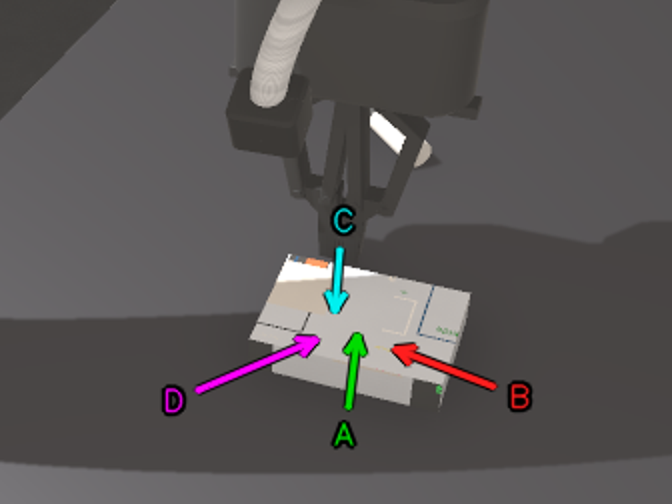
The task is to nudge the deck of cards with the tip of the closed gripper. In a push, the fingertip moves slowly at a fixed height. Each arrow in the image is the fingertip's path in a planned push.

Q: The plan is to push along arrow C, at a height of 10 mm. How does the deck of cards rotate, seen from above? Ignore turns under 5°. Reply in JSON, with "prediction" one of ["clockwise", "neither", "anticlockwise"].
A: {"prediction": "anticlockwise"}
